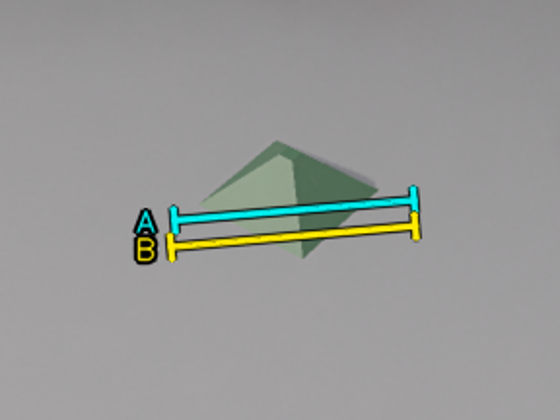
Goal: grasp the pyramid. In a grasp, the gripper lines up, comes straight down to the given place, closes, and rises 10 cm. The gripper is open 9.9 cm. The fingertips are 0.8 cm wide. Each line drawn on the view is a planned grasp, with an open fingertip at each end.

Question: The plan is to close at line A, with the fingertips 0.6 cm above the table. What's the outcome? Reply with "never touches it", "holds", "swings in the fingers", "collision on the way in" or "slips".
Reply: slips
